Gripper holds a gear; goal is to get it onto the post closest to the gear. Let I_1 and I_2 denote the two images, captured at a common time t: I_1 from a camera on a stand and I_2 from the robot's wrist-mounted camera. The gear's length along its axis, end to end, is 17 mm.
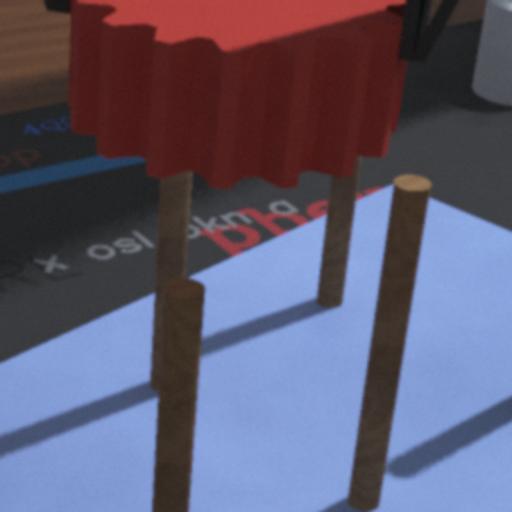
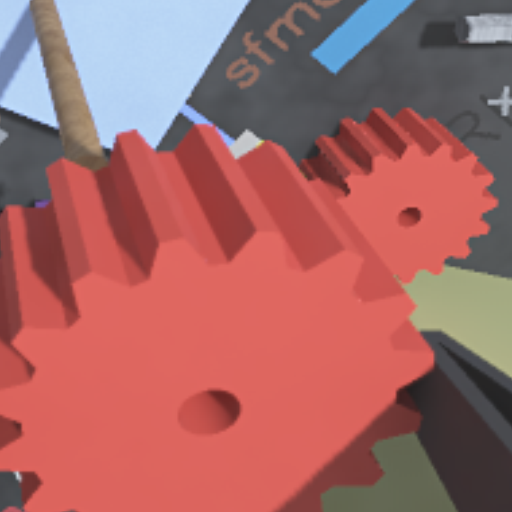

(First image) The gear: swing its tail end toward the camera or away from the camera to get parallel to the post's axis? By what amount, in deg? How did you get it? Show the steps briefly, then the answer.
Leading end at [230, 115]
10 mm back along its center line: [237, 44]
If it were straight, that would be at [235, 43]
The difference has a component of 0.3 px toward the camera
At about 2.8 px/mm, that's 0.3 / 2.8 = 0.1 mm
Its tail end leans asin(0.1 / 10) = 1° that way, so its leading end points away from the camera
Final answer: 1° away

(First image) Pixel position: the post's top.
[184, 287]

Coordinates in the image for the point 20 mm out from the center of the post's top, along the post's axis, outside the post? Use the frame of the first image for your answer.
[193, 159]

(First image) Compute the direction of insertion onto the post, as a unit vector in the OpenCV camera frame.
[0.00, 0.82, 0.57]

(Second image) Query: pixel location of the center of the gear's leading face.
[161, 283]

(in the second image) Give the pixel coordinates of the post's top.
[89, 171]

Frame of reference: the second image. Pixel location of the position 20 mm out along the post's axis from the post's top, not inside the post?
[115, 263]

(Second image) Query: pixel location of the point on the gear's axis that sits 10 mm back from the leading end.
[186, 351]

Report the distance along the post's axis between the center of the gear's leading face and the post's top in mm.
26.1 mm

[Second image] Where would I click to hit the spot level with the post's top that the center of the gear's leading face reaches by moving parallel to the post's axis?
[117, 157]

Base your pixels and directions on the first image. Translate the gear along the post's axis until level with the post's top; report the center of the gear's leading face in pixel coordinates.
[216, 286]
